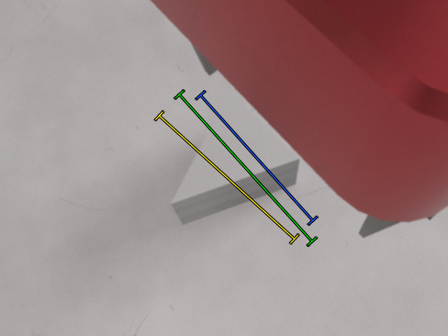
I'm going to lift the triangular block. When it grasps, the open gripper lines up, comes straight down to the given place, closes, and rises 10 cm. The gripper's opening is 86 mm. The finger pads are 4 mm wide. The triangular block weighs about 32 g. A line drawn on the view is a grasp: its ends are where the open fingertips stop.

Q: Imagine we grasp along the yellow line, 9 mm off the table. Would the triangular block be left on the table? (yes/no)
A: no
